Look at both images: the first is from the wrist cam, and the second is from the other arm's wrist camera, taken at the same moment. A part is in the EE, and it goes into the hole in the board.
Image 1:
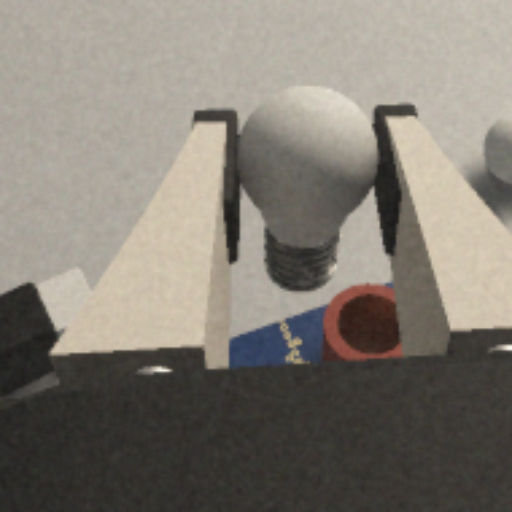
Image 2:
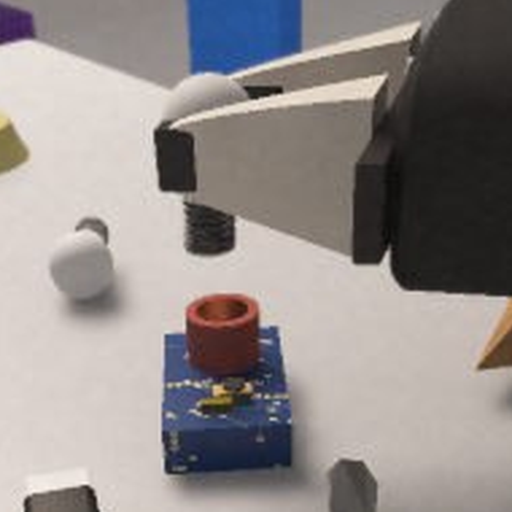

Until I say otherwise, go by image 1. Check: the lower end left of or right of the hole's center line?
Left
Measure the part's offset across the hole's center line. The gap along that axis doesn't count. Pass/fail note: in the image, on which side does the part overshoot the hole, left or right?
Left
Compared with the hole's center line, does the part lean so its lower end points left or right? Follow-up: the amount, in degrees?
Left, 2.0°
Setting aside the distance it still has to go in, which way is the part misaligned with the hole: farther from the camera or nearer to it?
Nearer
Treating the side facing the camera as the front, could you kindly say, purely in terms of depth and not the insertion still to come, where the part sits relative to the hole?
In front of it
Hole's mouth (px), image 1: (371, 323)
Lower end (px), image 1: (300, 264)
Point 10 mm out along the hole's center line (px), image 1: (375, 295)
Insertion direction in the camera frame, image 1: [-0.05, 0.77, 0.63]
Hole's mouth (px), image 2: (222, 309)
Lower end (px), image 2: (209, 247)
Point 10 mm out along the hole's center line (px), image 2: (220, 276)
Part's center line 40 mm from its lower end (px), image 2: (206, 77)
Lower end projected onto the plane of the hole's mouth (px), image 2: (214, 336)
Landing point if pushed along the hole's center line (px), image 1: (299, 338)
